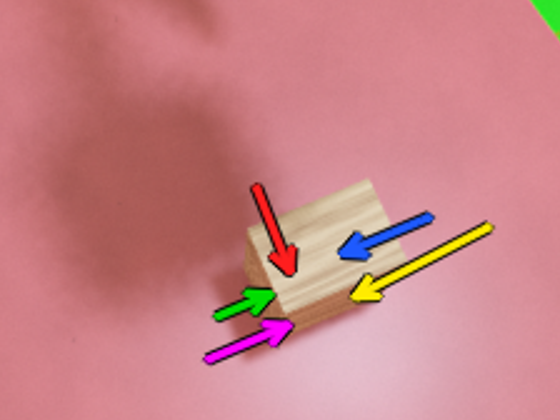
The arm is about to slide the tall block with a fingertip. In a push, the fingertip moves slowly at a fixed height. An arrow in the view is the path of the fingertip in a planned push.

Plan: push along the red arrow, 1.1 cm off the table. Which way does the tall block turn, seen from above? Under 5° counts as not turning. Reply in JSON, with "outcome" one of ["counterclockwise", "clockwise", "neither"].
{"outcome": "counterclockwise"}
